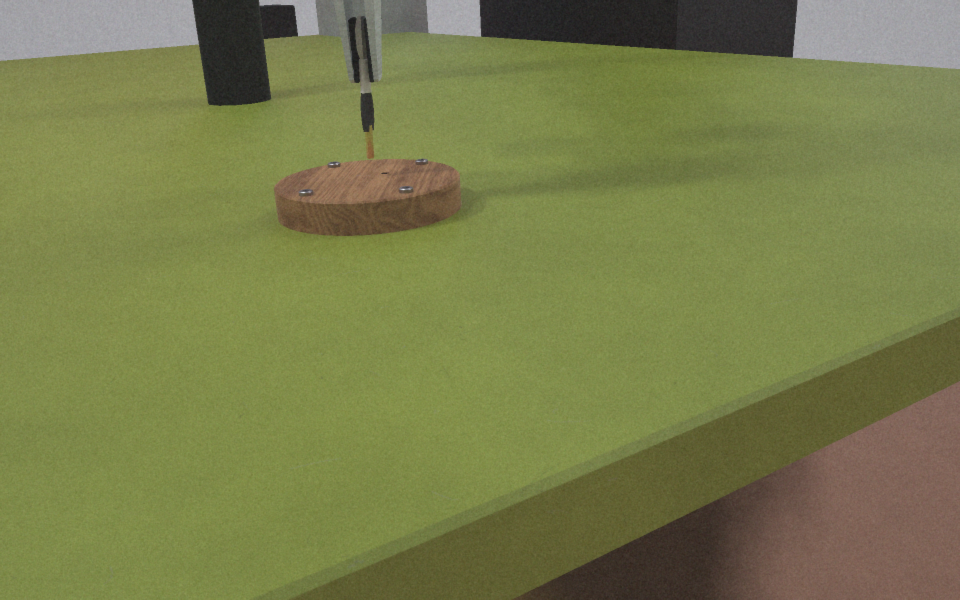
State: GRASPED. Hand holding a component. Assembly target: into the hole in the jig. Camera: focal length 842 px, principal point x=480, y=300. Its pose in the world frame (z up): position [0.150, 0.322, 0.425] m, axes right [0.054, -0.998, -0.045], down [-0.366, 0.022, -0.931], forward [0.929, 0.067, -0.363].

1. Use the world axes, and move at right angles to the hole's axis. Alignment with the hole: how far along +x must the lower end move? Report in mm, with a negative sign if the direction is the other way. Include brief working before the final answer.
Move right ≈ 6.6 mm, along [0.18, -0.98, 0.00]
Move to the far side ≈ 6.4 mm, along [0.98, 0.18, 0.00]
x: 6.6 × 0.18 + 6.4 × 0.98 = 7.5 mm
Final answer: 7.5
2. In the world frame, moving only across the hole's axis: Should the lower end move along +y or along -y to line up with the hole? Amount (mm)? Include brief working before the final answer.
Move right ≈ 6.6 mm, along [0.18, -0.98, 0.00]
Move to the far side ≈ 6.4 mm, along [0.98, 0.18, 0.00]
y: 6.6 × -0.98 + 6.4 × 0.18 = -5.3 mm
Final answer: -y, 5.3 mm
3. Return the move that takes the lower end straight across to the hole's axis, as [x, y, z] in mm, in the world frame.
[7.5, -5.3, 0.0]
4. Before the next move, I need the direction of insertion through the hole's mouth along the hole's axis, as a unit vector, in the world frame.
[0.00, 0.00, -1.00]
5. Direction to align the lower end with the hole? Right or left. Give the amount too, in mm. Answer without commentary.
right, 6.6 mm
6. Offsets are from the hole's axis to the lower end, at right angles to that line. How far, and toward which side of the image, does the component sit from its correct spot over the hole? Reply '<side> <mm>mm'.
left 6.6mm
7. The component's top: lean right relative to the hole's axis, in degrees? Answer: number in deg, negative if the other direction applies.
1
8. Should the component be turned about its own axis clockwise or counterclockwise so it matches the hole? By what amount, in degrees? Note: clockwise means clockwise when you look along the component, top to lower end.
Can't tell exactly from this view: somewhere between 6° counterclockwise and 70° counterclockwise. I'd look again from closer, or from another side.
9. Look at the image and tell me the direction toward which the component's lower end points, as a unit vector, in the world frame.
[-0.01, 0.02, -1.00]
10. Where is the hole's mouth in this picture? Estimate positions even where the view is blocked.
x=385, y=173
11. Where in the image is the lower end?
x=370, y=158
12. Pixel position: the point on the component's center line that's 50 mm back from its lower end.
x=363, y=54
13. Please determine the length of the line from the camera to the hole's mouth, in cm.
43.9 cm
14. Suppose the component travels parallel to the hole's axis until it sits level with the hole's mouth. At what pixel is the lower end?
x=372, y=176
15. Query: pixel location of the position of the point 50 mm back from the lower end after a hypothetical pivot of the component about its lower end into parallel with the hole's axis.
x=360, y=54
